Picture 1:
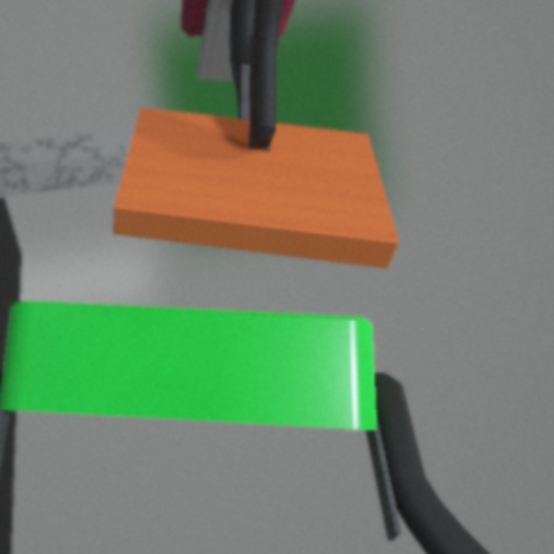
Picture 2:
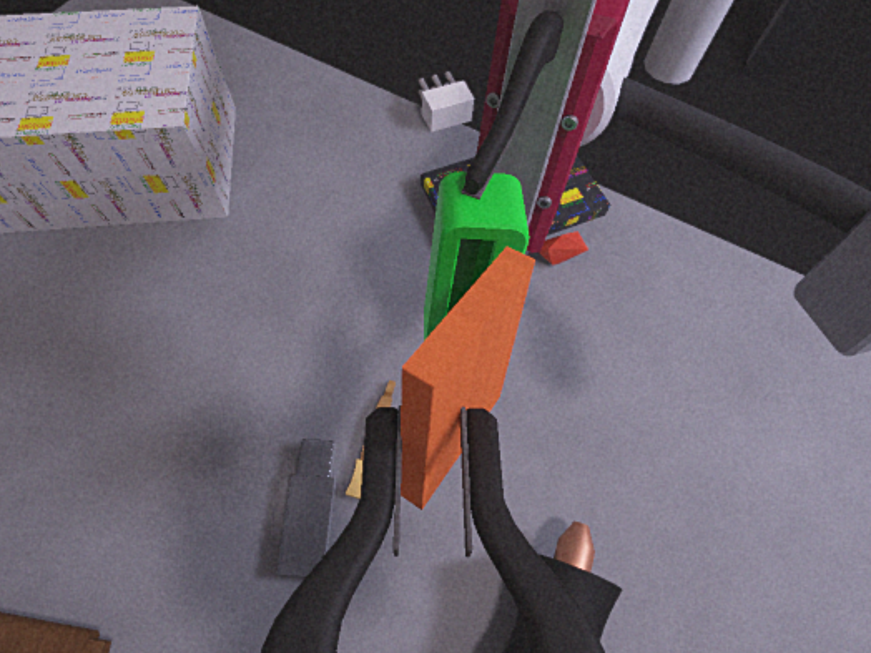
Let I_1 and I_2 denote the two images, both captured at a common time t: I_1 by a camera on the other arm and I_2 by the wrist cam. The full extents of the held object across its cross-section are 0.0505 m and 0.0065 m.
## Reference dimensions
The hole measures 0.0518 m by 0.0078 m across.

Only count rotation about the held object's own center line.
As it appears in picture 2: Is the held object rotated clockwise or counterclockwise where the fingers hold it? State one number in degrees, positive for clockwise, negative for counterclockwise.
2

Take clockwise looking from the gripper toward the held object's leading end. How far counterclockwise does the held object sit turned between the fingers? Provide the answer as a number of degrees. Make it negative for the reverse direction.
-2
